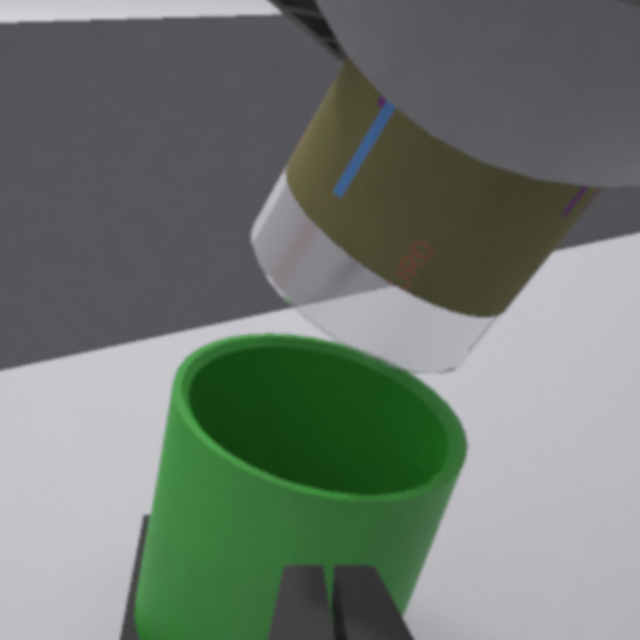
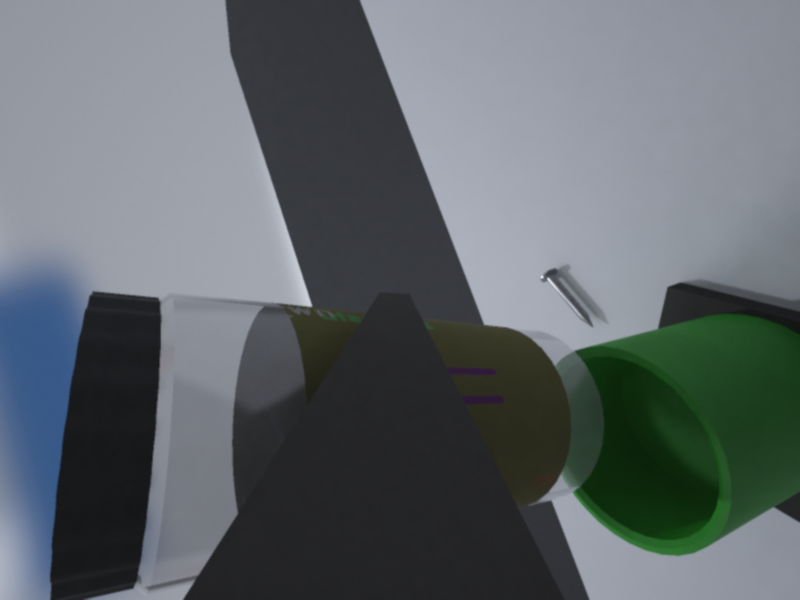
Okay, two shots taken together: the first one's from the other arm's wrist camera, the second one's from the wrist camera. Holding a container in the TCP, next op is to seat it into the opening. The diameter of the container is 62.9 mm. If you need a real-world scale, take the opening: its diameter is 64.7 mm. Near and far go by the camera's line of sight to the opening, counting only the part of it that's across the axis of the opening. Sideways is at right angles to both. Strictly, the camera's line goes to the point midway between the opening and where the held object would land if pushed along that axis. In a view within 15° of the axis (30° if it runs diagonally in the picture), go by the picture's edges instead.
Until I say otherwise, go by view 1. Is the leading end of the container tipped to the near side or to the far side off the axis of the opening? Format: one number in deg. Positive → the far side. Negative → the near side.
1

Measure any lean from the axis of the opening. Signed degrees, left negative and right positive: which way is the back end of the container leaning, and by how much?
+17°

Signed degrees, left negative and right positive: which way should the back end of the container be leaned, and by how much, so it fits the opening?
-17°

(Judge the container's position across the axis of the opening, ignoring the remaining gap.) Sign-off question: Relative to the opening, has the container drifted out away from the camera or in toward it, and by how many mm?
Out away from the camera, 24 mm

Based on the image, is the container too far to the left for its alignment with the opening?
No

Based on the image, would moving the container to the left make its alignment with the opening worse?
No

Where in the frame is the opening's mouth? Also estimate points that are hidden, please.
(321, 406)

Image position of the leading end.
(358, 294)

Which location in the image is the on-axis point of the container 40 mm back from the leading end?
(450, 156)

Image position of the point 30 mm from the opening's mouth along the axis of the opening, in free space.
(352, 294)

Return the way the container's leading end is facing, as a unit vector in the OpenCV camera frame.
[-0.45, 0.69, 0.57]

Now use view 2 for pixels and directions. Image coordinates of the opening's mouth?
(615, 445)

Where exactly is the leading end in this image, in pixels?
(527, 411)

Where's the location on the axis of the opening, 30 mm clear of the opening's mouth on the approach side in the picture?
(552, 470)

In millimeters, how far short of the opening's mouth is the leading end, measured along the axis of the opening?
20 mm

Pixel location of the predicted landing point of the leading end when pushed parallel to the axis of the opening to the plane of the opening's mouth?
(567, 399)

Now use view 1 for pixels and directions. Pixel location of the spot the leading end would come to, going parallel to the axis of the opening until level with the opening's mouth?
(339, 363)
